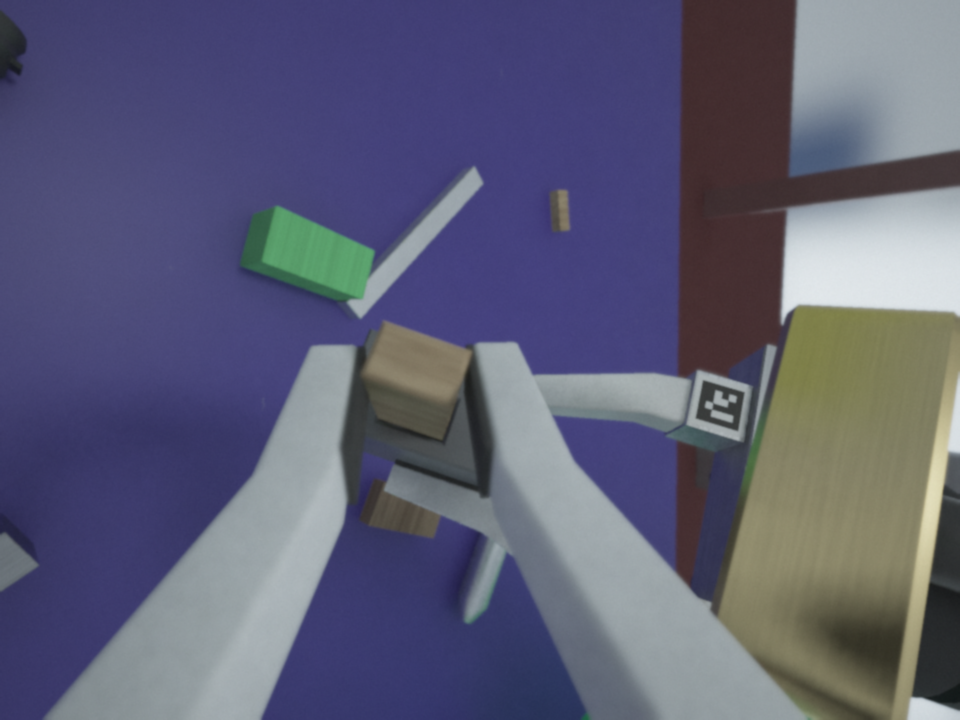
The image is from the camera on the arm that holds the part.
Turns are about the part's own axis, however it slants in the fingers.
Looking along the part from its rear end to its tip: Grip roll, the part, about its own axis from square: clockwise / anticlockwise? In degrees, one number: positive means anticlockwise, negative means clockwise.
-21
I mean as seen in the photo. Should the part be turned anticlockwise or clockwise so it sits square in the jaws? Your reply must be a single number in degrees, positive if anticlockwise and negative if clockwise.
21
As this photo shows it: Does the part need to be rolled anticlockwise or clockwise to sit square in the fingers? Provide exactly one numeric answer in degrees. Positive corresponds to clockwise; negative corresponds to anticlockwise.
-21
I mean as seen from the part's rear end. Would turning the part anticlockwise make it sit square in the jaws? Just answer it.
Yes
